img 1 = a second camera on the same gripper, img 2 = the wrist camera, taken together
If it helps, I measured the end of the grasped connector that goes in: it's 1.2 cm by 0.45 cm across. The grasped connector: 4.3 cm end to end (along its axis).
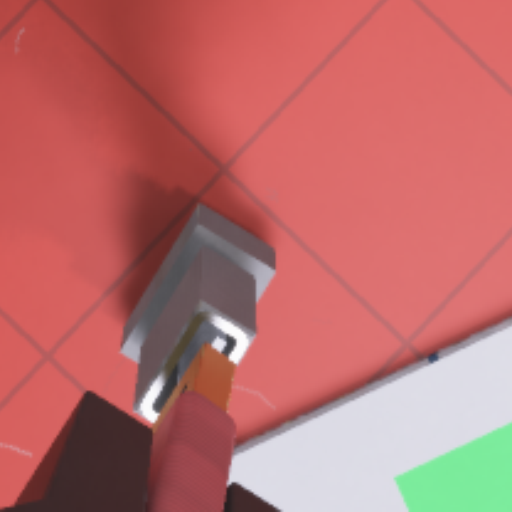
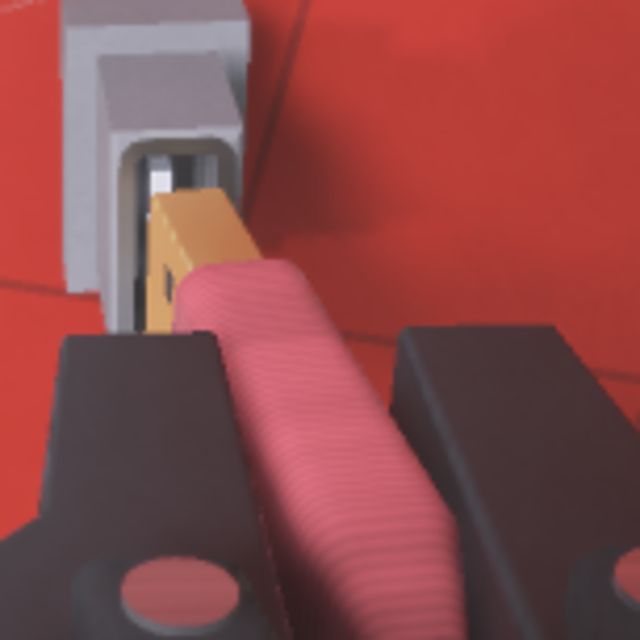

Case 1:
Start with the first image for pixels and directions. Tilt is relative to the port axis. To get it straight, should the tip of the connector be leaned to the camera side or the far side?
Lean it 3° to the camera side.
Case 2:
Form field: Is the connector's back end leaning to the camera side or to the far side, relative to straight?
The back end leans 3° to the camera side.
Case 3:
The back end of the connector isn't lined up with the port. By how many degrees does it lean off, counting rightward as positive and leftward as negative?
-6°
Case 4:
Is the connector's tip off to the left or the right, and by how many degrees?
The right, 6°
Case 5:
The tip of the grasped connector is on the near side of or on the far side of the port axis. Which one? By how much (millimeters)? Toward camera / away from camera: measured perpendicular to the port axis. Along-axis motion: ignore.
0.1 mm to the near side
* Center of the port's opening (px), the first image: (194, 374)
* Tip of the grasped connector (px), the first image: (193, 395)
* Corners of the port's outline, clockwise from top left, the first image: (204, 318), (239, 340), (184, 430), (149, 408)
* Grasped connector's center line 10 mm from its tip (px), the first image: (180, 448)
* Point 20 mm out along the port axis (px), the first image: (187, 496)
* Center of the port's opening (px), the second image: (175, 247)
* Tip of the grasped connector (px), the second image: (182, 278)
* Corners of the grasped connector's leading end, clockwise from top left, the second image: (149, 191), (223, 185), (212, 360), (143, 366)
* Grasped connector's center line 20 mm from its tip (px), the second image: (269, 448)
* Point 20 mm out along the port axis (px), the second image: (213, 410)
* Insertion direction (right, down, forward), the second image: [-0.01, -0.55, 0.83]
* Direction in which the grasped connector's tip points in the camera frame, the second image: [-0.13, -0.54, 0.83]
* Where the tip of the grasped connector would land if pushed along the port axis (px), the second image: (175, 248)
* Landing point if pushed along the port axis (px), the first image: (195, 373)
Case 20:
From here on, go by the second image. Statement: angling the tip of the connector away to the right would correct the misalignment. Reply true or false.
true
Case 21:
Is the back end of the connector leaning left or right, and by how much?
Right, 7°
